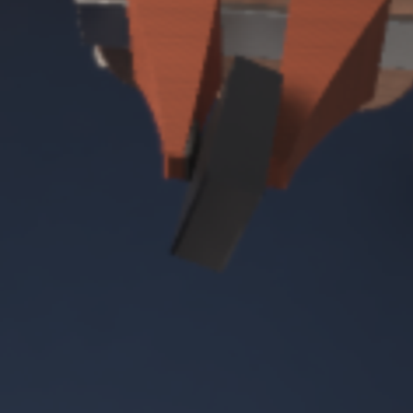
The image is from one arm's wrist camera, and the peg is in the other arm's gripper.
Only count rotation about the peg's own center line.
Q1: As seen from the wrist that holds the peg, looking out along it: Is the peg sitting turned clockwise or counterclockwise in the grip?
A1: Counterclockwise
